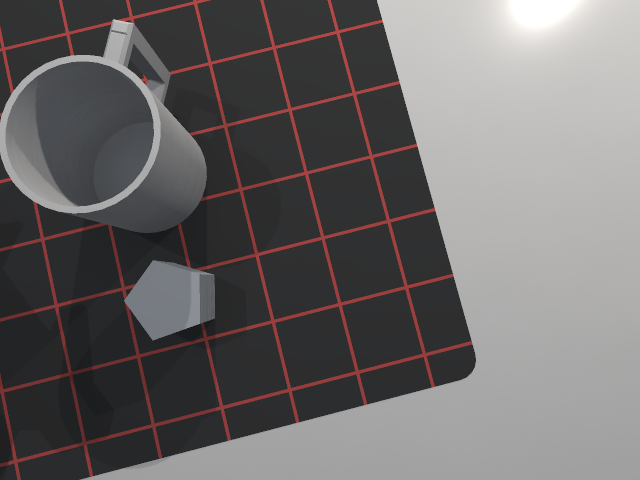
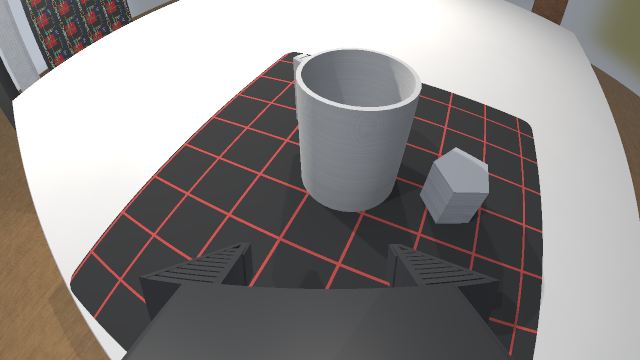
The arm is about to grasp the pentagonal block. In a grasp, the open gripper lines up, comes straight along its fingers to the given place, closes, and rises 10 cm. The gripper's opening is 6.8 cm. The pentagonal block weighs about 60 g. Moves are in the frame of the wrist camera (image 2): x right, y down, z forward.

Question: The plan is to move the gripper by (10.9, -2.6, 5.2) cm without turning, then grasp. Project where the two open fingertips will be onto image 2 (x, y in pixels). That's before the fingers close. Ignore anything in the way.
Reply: (428, 199) and (506, 198)

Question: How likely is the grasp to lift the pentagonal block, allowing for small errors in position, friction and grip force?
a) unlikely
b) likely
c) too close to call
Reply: c
